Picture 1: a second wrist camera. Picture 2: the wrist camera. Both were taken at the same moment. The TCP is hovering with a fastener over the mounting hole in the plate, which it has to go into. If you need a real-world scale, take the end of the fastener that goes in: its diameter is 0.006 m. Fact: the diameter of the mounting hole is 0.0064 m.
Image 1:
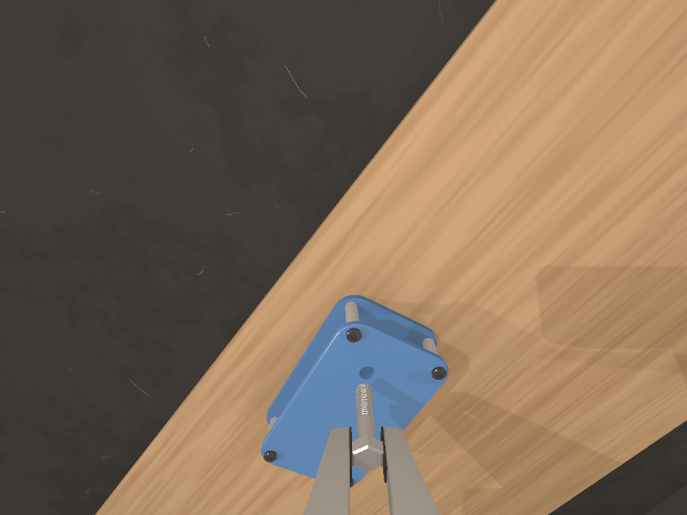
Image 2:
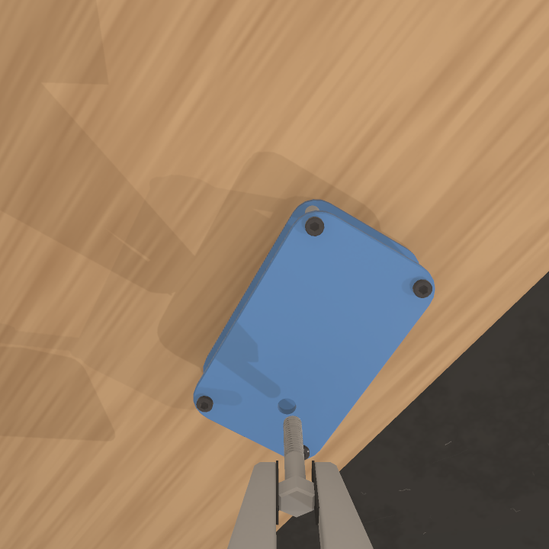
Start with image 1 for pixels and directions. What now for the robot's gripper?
Tilt the fastener's rear end 2° right and 4° away from the camera, pivoting on its tip. Shift the fastener 2 mm right. Then push it straight in.
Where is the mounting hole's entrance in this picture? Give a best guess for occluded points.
(367, 373)
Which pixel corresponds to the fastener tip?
(364, 389)
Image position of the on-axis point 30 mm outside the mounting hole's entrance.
(375, 436)
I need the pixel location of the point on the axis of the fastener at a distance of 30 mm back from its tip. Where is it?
(367, 456)
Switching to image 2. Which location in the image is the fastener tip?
(292, 422)
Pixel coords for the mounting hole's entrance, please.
(286, 406)
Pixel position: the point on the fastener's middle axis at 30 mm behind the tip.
(296, 499)
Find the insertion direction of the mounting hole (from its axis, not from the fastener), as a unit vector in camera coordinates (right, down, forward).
[0.04, -0.33, 0.94]
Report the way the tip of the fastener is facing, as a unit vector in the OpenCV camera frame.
[0.00, -0.38, 0.92]
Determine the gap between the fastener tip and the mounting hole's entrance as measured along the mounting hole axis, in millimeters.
9 mm
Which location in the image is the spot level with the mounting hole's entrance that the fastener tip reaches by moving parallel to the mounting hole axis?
(292, 406)
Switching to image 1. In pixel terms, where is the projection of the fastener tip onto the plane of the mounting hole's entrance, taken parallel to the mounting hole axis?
(362, 373)
